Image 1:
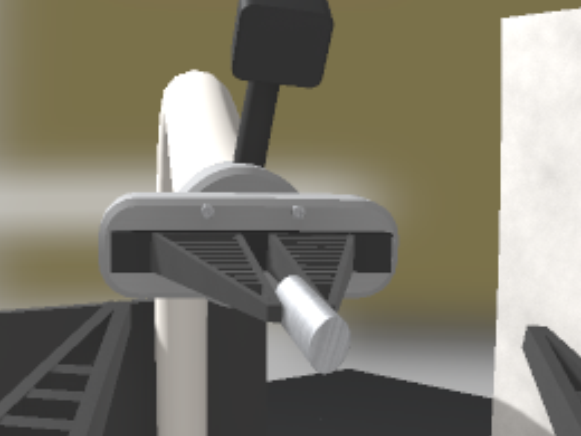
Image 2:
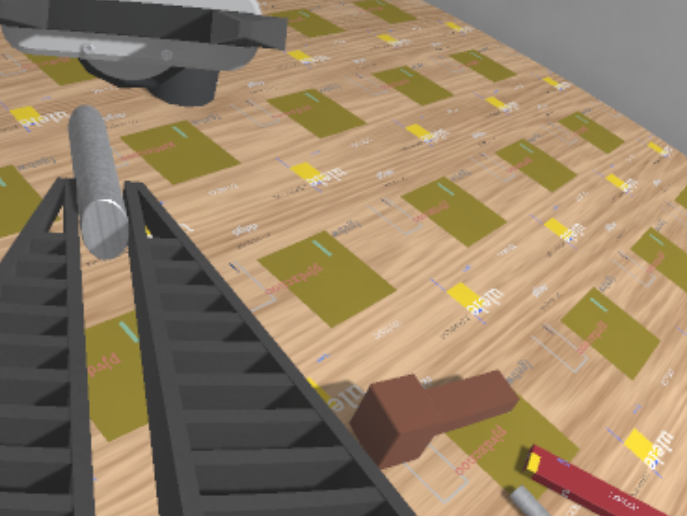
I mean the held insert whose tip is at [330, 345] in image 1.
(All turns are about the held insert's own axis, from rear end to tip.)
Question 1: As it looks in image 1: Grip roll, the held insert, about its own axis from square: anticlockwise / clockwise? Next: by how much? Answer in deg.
clockwise, 14°
